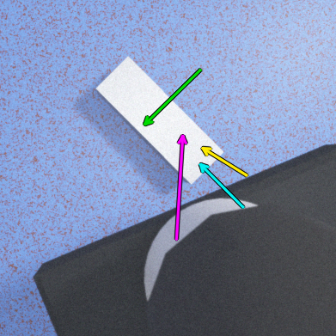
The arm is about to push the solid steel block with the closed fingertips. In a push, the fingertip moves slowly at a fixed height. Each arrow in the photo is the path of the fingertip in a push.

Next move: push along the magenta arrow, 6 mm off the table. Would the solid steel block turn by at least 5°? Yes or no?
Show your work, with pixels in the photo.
The push goes from [176, 239] to [182, 136].
In the photo, it goes mostly up.
The center of mass is at [157, 121].
The push's line passes right of the center of mass.
Pushing up, right of the center of mass, turns it counterclockwise.
Answer: Yes
